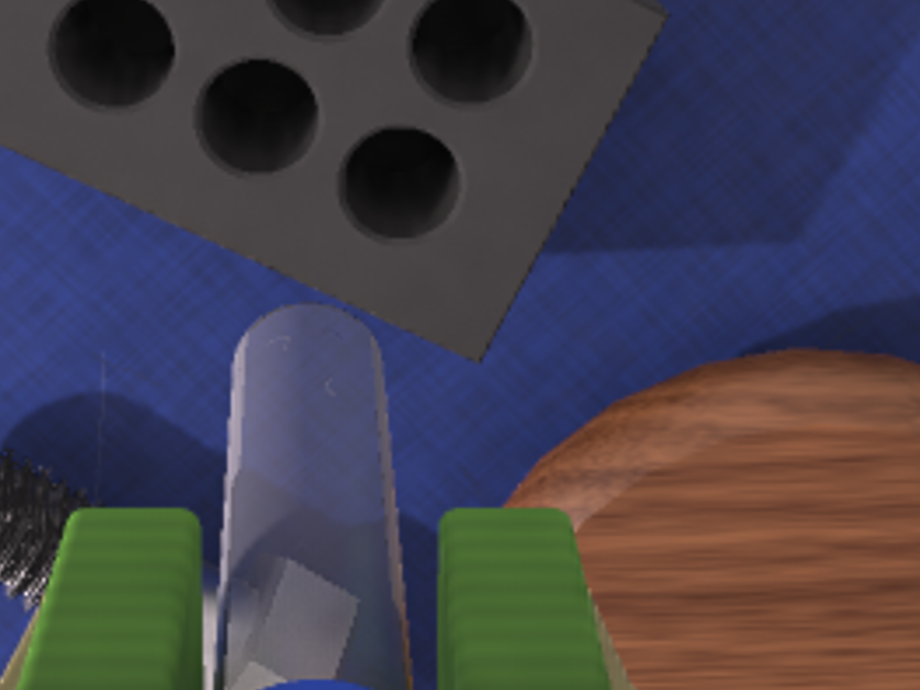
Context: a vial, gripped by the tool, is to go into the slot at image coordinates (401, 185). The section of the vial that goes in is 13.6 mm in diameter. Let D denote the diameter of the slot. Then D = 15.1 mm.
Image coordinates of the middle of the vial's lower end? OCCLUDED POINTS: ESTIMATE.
(308, 364)
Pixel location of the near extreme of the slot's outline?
(400, 128)
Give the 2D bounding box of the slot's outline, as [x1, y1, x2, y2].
[343, 128, 460, 240]
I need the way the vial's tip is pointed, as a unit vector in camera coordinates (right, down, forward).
[-0.03, -0.36, 0.93]
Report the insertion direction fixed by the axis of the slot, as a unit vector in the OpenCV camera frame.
[0.00, -0.26, 0.97]
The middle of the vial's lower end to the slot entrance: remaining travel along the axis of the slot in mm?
67.6 mm
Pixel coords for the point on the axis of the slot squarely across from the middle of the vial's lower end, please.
(422, 410)
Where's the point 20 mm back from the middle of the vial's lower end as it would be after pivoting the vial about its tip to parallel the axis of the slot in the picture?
(302, 464)
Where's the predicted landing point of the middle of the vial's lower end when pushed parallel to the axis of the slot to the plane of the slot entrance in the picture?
(319, 150)
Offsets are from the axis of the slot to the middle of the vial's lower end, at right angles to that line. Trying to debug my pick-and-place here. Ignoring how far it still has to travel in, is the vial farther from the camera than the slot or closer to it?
Closer
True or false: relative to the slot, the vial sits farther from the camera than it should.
False
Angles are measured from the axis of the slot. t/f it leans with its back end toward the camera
false
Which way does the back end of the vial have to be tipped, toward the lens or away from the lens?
Toward the lens
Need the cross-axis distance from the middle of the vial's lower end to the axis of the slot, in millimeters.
11.5 mm
